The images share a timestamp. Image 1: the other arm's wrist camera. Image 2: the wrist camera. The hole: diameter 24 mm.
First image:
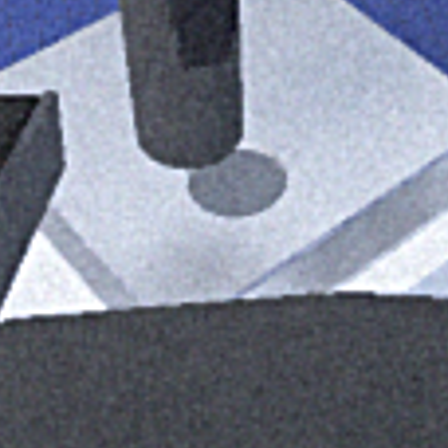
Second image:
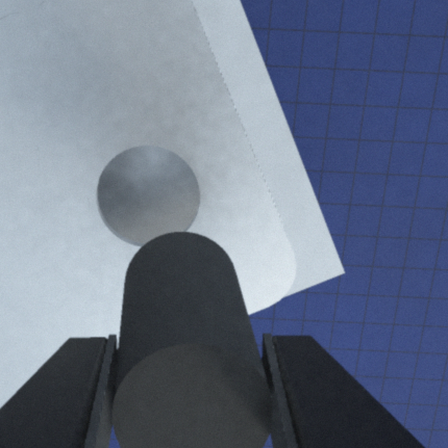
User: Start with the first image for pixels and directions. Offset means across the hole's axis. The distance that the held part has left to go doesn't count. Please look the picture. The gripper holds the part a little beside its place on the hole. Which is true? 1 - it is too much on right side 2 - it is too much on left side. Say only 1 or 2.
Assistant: 2

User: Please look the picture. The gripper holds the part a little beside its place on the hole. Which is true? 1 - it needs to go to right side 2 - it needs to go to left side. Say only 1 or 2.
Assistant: 1

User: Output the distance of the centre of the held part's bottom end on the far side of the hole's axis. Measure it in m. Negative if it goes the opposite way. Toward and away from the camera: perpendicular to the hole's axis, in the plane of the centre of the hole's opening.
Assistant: -0.009

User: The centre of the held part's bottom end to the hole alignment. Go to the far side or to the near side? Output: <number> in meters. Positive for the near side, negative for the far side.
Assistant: -0.009

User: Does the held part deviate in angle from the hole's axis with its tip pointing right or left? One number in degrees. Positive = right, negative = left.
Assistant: -1.3

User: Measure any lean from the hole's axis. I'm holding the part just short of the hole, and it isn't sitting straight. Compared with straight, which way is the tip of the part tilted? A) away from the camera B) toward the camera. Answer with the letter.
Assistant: A

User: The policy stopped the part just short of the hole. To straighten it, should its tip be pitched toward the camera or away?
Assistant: Its tip should be pitched toward the camera.
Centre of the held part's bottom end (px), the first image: (190, 128)
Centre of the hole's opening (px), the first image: (237, 178)
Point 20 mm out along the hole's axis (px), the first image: (232, 119)
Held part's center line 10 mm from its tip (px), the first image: (187, 96)
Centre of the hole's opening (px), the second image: (148, 197)
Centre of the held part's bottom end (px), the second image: (180, 286)
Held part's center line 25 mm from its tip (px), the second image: (185, 336)
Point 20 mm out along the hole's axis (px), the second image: (143, 223)
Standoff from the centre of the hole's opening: 0.028 m
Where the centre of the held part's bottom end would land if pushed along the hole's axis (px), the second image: (181, 242)
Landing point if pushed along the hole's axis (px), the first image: (199, 213)

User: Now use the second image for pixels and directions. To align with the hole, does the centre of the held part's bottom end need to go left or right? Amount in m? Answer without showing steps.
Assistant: Left, 0.009 m

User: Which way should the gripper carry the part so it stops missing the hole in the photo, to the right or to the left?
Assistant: It should carry it to the left.
